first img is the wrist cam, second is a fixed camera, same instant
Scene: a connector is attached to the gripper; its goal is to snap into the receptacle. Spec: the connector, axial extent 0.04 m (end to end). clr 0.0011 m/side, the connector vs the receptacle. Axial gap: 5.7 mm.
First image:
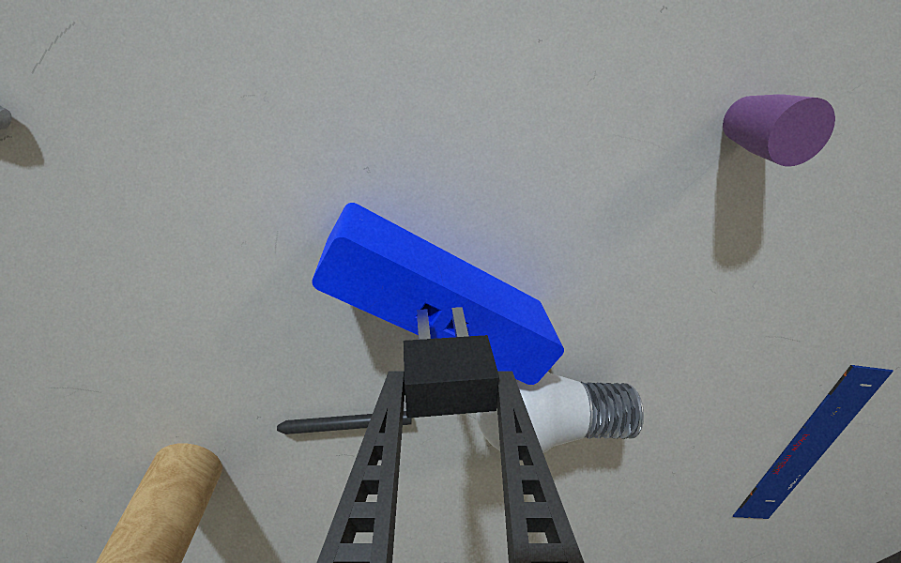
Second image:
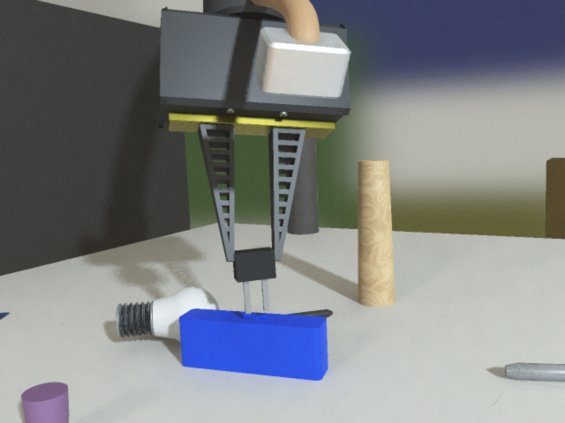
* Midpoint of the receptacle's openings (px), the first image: (442, 320)
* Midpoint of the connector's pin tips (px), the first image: (439, 312)
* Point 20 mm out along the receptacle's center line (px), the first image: (447, 355)
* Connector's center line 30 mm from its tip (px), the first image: (448, 372)
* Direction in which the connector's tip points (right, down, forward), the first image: [-0.11, -0.52, 0.85]
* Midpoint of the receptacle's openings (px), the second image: (253, 317)
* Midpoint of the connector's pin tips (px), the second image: (257, 311)
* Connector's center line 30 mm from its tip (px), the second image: (254, 265)
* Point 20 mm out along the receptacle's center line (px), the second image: (252, 287)
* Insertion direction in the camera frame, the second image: [0.04, 0.99, 0.12]
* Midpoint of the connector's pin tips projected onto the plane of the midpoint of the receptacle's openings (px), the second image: (257, 320)
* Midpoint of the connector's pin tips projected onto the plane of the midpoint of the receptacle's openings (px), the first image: (438, 303)

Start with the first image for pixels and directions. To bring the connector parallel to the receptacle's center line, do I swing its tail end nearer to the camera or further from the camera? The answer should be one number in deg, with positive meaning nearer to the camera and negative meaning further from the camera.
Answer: 2

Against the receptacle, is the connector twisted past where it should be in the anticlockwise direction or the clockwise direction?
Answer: anticlockwise

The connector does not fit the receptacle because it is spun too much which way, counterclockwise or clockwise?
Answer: counterclockwise

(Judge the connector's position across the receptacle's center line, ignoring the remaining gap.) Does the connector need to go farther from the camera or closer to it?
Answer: Farther from the camera, by 7 mm.

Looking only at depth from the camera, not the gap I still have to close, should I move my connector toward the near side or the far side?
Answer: Toward the far side.

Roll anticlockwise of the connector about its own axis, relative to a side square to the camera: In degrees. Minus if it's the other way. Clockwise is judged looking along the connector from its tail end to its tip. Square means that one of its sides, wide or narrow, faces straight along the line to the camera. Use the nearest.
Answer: -6
